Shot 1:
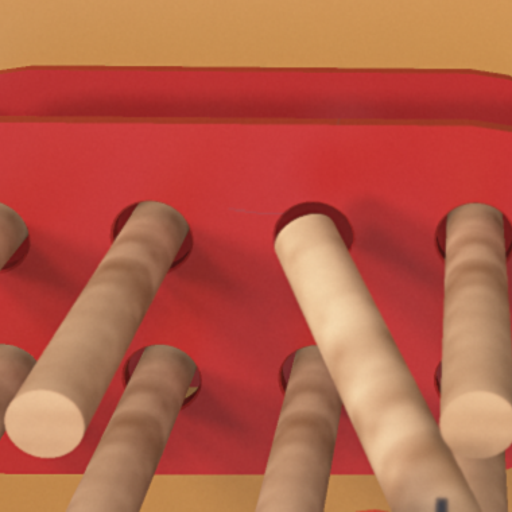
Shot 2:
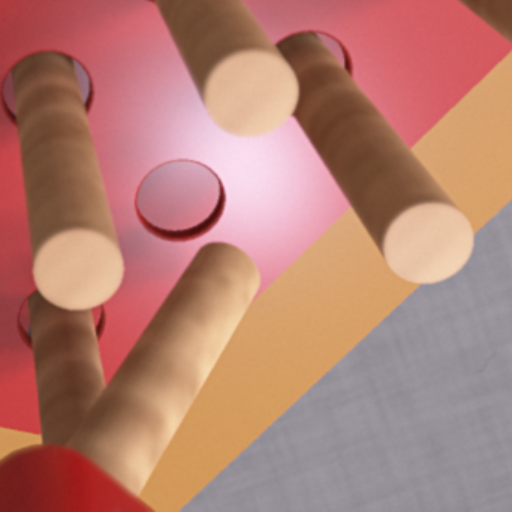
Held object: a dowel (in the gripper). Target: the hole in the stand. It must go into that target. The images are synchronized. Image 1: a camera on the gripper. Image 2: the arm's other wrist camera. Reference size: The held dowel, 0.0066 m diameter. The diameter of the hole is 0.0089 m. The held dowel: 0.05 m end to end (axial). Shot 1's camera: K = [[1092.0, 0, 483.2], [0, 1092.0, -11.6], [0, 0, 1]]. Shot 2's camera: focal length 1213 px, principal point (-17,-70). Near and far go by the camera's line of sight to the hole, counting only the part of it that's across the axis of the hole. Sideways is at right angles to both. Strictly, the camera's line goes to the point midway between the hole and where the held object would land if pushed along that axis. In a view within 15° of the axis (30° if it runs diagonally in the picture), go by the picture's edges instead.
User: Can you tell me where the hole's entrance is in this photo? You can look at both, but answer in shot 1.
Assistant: (314,238)
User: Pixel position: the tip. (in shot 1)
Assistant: (305,238)
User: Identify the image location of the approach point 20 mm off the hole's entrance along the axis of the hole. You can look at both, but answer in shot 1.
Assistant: (286,338)
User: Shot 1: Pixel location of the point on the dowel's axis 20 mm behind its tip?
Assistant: (377,388)
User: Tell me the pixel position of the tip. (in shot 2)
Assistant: (226,271)
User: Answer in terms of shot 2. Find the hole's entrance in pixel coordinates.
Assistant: (180,201)
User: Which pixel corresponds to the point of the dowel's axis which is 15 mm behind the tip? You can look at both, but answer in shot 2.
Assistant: (165,368)
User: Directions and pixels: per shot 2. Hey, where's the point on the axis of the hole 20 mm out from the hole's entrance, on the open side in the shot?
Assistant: (220,312)
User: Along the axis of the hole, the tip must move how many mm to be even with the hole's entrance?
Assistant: 8.3 mm
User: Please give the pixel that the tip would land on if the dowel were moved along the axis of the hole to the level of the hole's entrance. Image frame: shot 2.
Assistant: (209,228)
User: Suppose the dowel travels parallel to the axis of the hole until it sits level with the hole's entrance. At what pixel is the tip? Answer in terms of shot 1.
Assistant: (315,202)
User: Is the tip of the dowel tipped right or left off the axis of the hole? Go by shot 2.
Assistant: right
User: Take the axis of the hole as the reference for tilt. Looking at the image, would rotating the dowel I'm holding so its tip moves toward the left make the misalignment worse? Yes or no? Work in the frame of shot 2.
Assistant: No
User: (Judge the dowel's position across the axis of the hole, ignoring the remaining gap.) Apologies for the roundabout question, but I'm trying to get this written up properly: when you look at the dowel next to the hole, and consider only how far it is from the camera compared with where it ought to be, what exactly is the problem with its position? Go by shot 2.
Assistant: It's too far from the camera
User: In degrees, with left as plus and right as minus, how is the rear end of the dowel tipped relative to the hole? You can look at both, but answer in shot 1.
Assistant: -31°
